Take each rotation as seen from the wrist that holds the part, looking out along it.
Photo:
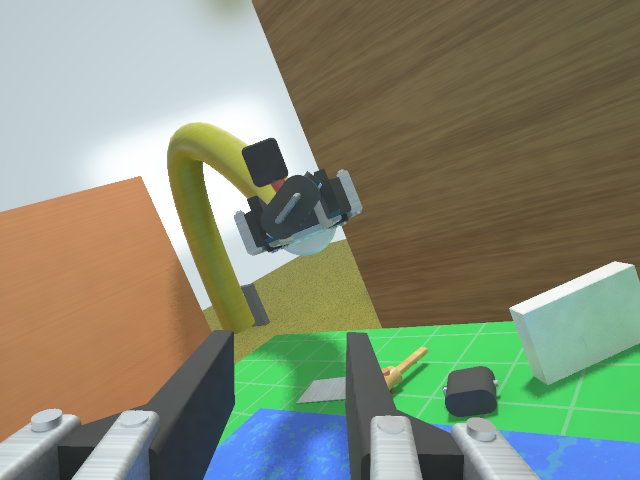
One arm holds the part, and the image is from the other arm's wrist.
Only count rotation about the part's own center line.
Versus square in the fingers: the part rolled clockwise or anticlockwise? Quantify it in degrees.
31.4 degrees clockwise
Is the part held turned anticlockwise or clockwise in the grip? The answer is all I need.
clockwise
